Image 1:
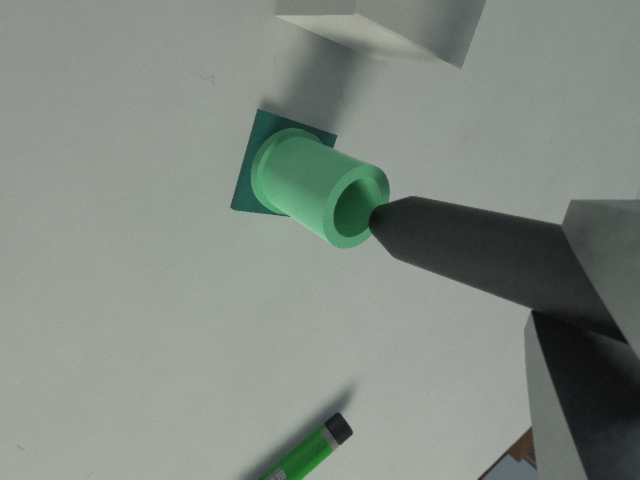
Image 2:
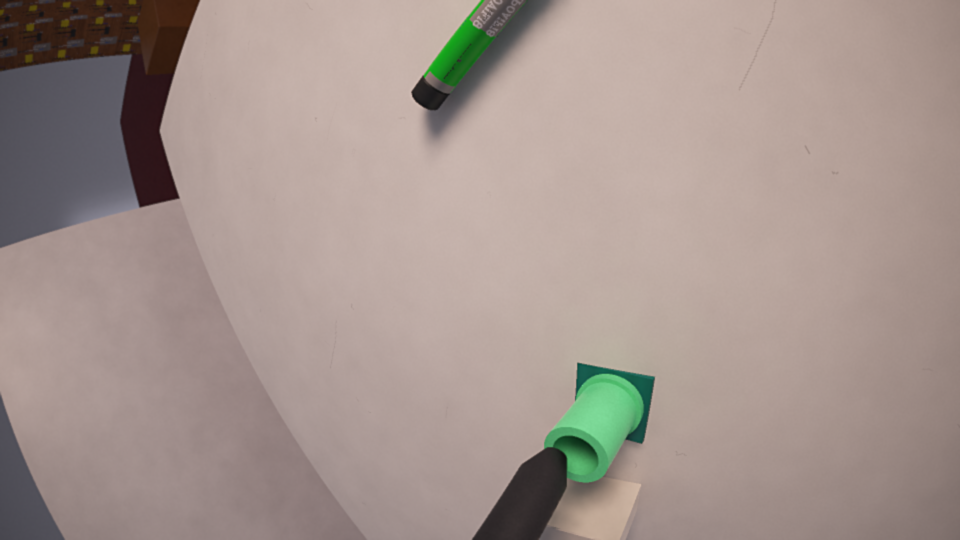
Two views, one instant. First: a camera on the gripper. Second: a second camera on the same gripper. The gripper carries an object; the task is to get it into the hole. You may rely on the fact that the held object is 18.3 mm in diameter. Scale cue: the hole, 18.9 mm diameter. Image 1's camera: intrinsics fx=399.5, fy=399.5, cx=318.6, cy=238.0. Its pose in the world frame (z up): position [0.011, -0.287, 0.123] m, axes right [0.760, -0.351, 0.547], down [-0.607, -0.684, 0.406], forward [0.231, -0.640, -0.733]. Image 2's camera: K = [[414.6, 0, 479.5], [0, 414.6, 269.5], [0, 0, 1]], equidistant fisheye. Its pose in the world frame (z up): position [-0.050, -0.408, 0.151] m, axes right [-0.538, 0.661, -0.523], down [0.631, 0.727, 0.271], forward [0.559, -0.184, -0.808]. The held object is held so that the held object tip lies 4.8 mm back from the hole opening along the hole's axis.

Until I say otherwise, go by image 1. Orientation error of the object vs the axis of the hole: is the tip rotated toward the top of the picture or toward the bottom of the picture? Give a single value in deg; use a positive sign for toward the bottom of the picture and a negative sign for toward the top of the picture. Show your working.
Tip at (380,220)
50 mm back along its center line: (556,270)
If it were straight, that would be at (546,309)
The difference has a component of 38.9 px toward the top of the picture
At about 4.87 px/mm, that's 38.9 / 4.87 = 8.0 mm
Its tail end leans asin(8.0 / 50) = 9° that way, so its tip points toward the bottom of the picture
Answer: 9
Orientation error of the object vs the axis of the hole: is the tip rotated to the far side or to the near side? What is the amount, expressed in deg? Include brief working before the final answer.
If it were straight, the object would be seen about 53° from end-on
It's seen about 47° from end-on
Its tail end leans 53 - 47 = 6° to the near side, so its tip points to the far side
Answer: 6 degrees to the far side
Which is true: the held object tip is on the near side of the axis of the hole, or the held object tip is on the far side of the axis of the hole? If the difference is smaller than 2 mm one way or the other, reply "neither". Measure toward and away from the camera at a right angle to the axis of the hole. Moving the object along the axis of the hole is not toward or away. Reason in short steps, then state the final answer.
Image 1: tip at (380,220), hole at (358,208)
Image 2: tip at (555,455), hole at (575,455)
Let g be the gap along the axis, d the offset away from image 1's camera, and s the offset downward in image 1
s ≈ 0.1 mm
In image 1 it looks 7.6 mm out along the axis: 0.76 g + 0.65 d = 7.6
In image 2 it looks -6.1 mm across the axis (right is positive): -0.99 d - 0.16 s = -6.1
Solving: g = 4.7 mm, d = 6.1 mm
Answer: far side
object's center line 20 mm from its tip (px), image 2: (531,497)
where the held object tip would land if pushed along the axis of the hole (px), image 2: (561,448)
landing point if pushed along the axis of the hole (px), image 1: (369,214)
